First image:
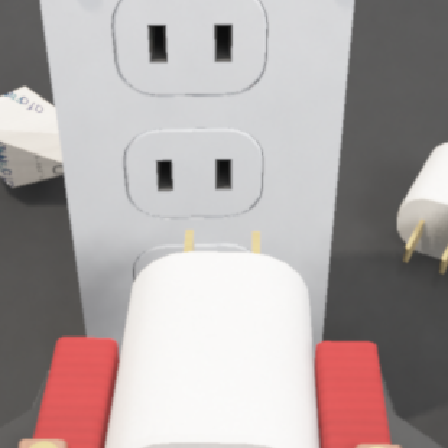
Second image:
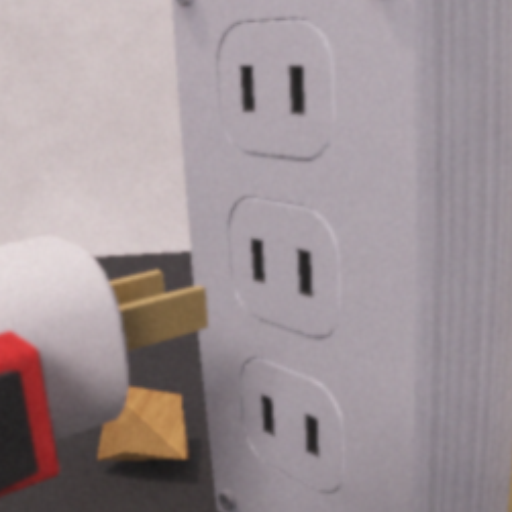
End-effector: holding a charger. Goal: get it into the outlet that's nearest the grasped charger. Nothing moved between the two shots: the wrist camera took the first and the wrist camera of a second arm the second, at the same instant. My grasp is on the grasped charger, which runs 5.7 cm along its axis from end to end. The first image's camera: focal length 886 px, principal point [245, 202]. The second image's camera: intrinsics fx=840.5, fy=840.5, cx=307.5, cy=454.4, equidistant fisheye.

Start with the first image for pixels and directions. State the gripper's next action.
Tilt the charger's rear end 3 degrees to the right, pivoting on its tip. Move the charger 5.5 mm to the left and 1.8 mm further from the camera. Then push it straight in.
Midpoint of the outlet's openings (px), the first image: [194, 175]
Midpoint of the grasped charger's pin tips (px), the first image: [223, 242]
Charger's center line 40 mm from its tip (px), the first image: [215, 403]
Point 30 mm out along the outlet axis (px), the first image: [194, 268]
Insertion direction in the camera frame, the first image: [-0.05, -0.61, 0.79]
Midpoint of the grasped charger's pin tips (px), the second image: [183, 297]
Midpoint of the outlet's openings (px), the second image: [280, 266]
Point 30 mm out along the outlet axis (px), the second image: [137, 310]
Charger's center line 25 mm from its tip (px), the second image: [35, 338]
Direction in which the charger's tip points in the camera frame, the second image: [0.77, -0.32, 0.55]
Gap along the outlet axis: 24.7 mm
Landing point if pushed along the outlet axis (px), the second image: [301, 262]
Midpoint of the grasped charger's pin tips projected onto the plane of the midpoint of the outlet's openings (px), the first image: [219, 167]

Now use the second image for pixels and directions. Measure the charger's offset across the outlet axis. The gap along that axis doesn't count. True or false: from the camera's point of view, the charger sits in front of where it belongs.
True
